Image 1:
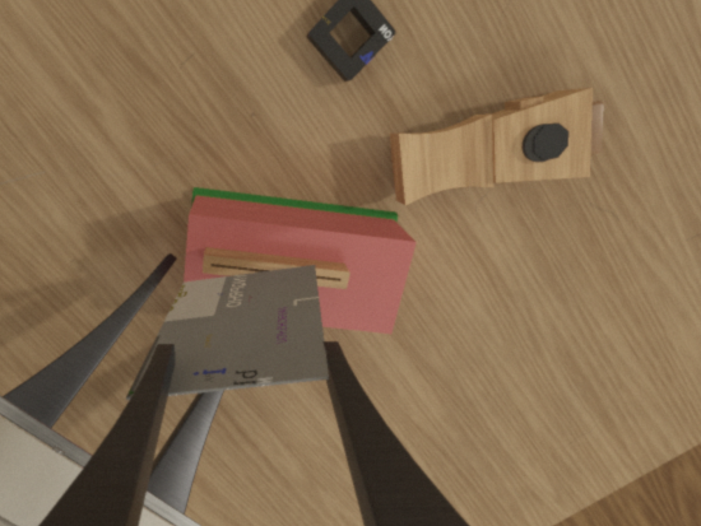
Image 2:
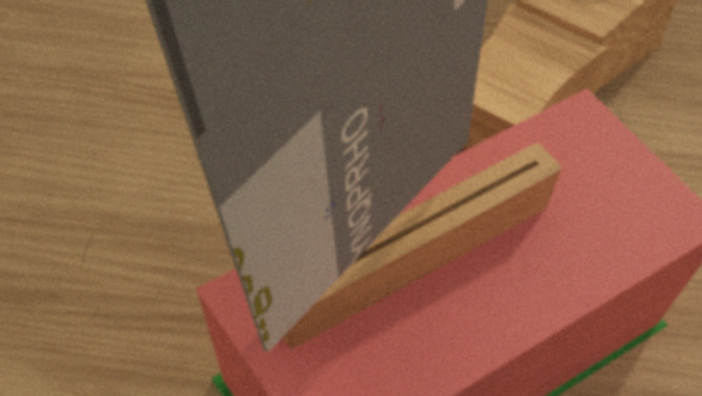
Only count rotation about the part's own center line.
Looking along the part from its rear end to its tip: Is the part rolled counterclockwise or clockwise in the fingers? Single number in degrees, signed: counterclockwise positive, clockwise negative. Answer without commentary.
+9
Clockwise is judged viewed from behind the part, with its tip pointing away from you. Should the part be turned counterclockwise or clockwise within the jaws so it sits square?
clockwise
